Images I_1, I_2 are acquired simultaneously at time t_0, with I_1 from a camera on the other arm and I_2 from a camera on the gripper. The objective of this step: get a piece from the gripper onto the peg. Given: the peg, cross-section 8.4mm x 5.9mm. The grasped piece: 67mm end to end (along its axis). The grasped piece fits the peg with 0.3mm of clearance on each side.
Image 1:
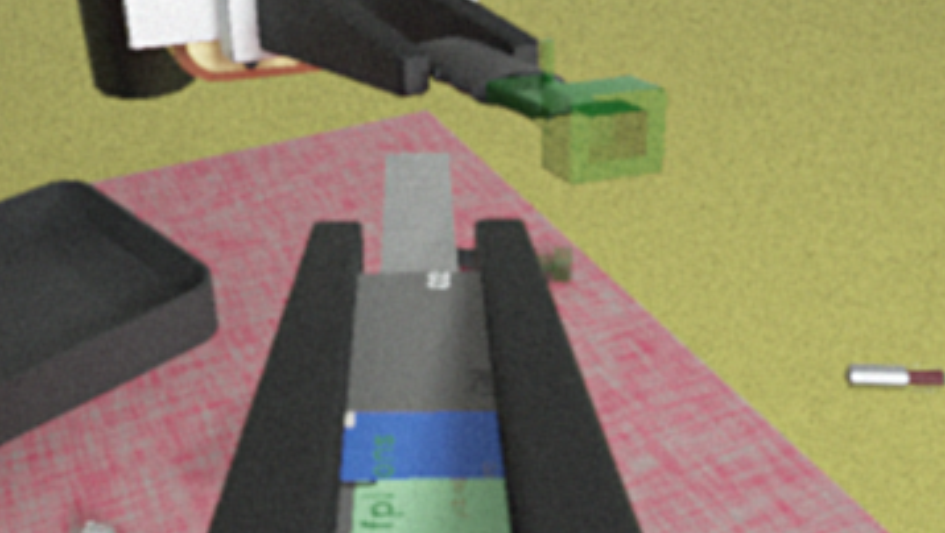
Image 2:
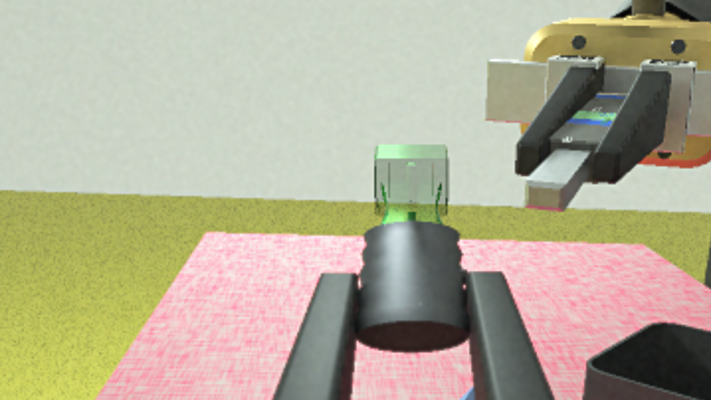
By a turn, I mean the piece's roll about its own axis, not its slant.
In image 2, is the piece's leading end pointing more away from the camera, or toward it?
Away
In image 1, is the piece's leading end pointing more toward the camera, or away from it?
Toward
